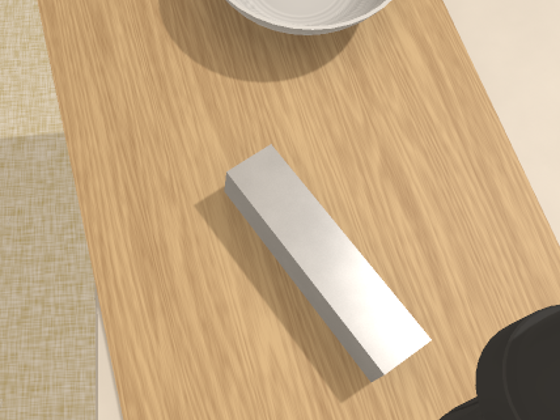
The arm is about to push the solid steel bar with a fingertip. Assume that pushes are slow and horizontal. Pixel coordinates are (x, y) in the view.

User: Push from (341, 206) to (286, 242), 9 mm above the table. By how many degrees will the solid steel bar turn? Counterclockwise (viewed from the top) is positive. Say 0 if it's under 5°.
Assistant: 24
